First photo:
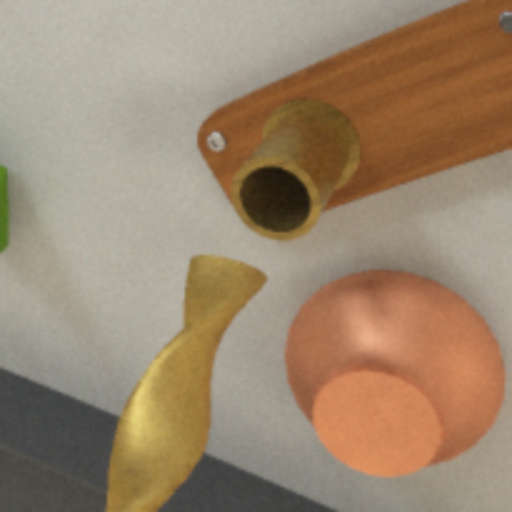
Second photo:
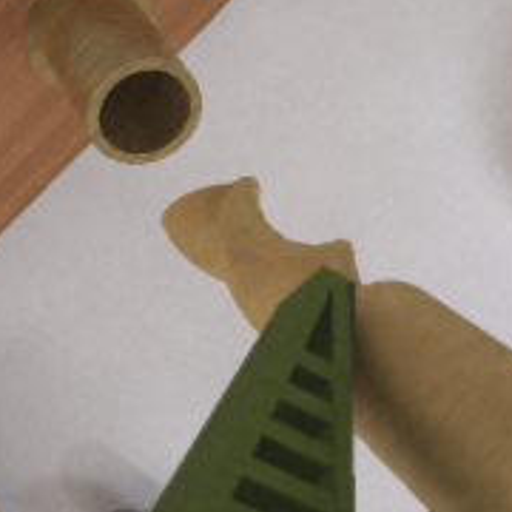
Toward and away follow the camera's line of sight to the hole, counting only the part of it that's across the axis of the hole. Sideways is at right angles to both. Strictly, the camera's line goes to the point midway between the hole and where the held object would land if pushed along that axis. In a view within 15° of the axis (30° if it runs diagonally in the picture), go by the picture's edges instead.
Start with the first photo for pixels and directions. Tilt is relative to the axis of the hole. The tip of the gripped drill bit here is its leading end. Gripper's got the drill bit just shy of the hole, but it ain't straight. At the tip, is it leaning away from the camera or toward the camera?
Toward
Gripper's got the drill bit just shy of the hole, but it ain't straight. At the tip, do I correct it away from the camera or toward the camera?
Away
